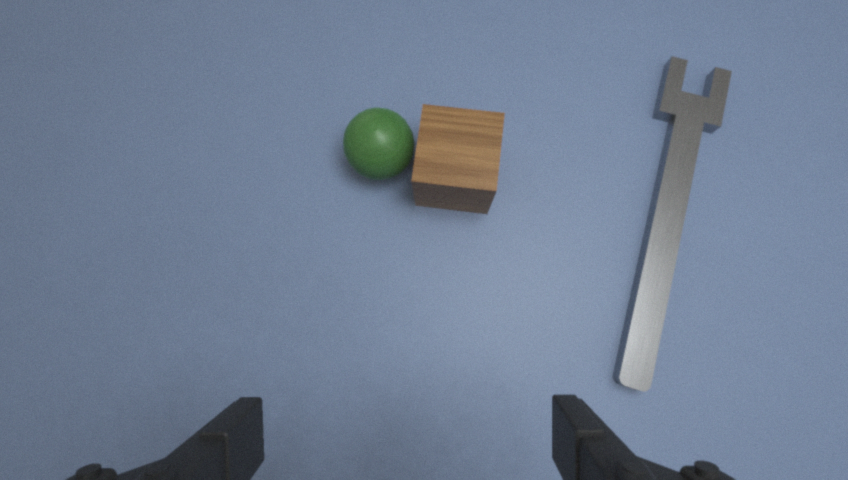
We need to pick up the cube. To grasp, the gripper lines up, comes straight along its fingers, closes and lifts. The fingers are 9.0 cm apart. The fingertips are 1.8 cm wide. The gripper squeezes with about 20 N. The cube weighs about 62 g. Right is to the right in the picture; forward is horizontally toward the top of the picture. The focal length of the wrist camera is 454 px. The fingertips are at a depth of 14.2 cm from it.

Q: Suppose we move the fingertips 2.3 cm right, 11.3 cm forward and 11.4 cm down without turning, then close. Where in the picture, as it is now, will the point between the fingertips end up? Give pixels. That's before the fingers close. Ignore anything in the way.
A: (457, 194)

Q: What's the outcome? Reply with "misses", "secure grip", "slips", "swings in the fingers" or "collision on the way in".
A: secure grip

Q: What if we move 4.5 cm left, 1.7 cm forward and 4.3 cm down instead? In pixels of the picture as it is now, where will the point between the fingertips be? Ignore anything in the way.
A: (304, 363)

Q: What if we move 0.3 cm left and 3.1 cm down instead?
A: (404, 412)

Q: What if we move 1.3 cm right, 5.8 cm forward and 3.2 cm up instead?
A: (449, 223)

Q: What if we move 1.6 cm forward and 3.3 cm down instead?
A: (412, 367)
